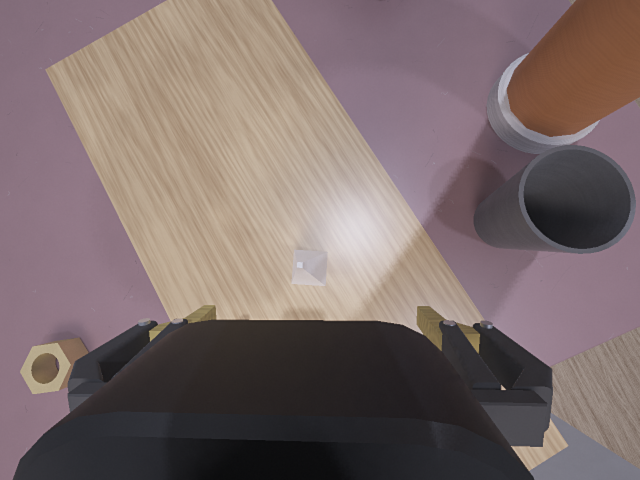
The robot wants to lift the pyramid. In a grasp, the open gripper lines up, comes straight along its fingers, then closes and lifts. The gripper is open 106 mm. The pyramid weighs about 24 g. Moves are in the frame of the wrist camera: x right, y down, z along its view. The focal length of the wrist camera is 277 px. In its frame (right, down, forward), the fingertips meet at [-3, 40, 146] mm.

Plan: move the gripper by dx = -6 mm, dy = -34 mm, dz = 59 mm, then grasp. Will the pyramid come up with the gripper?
No

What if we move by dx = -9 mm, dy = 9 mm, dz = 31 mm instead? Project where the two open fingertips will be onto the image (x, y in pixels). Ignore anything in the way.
[220, 314] and [385, 315]

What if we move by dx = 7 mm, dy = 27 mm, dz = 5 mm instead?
[232, 360] and [427, 363]

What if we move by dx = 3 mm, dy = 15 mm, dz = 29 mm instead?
[237, 325] and [404, 326]

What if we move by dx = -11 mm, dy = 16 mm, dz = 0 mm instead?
[195, 344] and [394, 346]
